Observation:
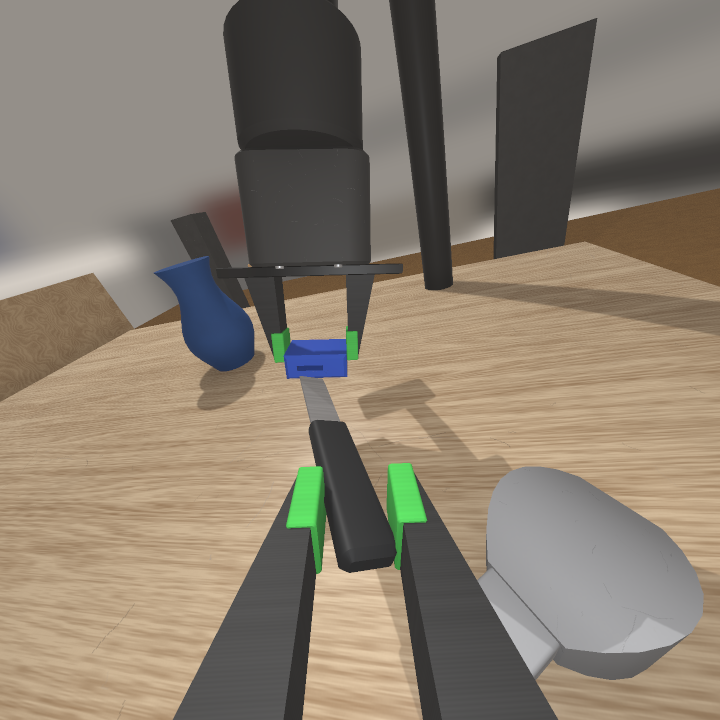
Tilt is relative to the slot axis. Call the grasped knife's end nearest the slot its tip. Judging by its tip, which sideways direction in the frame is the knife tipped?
Left

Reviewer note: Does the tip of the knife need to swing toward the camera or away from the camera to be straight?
The tip needs to swing 5° toward the camera.

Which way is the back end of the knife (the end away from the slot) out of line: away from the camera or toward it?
Toward it

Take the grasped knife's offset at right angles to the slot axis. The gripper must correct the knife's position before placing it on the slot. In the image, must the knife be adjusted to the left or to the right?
To the left

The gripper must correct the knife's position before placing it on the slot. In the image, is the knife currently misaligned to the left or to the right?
To the right

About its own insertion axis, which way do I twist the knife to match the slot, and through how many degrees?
Counterclockwise, through 18 degrees.

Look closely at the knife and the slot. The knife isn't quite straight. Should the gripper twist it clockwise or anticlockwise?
anticlockwise

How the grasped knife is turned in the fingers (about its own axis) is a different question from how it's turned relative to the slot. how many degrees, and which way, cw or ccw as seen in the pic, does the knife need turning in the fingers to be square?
18° ccw
